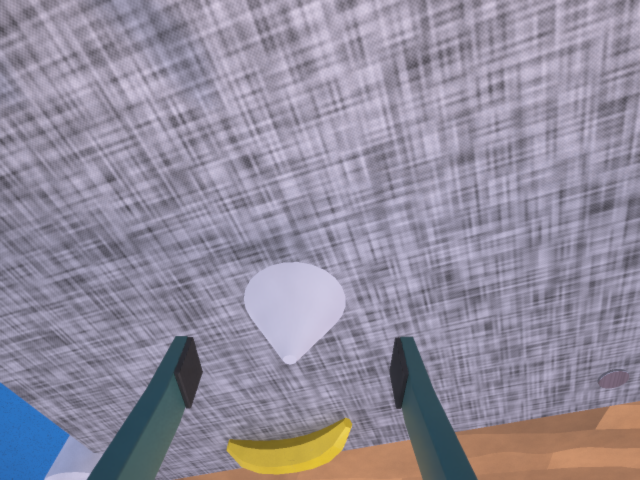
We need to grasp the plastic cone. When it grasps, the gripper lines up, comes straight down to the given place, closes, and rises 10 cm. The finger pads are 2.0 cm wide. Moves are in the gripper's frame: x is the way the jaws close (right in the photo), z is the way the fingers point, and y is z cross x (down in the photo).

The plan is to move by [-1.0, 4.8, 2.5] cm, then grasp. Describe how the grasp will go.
The fingers miss it, and close on air.

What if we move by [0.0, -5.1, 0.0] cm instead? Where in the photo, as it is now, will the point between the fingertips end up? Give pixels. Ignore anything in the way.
[288, 245]

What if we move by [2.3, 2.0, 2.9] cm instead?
[348, 333]
